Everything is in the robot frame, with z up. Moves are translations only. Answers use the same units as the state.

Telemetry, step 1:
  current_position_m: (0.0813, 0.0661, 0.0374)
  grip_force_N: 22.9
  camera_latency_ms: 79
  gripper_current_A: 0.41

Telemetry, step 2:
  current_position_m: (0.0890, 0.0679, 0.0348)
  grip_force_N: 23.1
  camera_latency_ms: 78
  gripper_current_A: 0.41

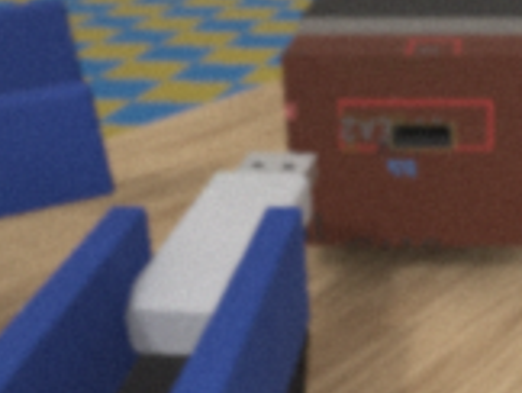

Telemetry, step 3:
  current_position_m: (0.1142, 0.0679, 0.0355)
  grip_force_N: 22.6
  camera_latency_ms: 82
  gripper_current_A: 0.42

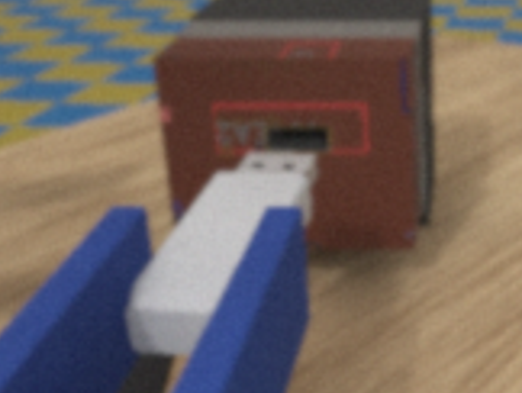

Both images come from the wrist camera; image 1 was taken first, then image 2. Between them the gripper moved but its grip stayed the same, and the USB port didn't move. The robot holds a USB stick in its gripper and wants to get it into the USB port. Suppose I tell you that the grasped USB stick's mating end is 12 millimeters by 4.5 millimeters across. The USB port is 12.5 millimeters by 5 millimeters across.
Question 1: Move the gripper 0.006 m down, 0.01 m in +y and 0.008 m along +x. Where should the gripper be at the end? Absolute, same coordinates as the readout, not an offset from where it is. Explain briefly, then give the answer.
Now at (0.1142, 0.0679, 0.0355)
Move by (0.0080, 0.0100, -0.0060)
x: 0.1142 + 0.0080 = 0.1222
y: 0.0679 + 0.0100 = 0.0779
z: 0.0355 - 0.0060 = 0.0295
=> (0.1222, 0.0779, 0.0295)

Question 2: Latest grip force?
22.6 N

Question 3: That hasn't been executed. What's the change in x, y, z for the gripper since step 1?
(0.0329, 0.0018, -0.0019)

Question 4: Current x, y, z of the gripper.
(0.1142, 0.0679, 0.0355)
